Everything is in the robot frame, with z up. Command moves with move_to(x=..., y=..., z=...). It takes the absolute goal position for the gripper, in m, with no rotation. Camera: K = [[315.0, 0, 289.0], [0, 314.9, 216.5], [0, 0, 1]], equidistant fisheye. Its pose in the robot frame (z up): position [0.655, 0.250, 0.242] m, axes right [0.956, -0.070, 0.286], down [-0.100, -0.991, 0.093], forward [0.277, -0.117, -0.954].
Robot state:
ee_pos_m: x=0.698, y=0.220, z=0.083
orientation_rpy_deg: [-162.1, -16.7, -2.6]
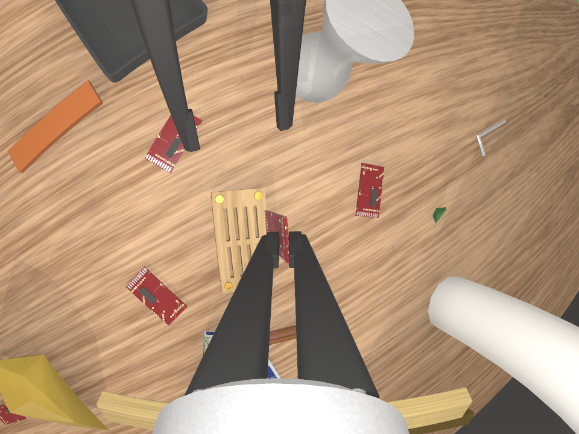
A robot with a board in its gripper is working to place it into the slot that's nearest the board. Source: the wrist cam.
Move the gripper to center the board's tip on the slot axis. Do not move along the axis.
move_to(x=0.698, y=0.220, z=0.083)
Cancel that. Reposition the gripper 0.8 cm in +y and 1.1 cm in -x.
move_to(x=0.687, y=0.228, z=0.083)
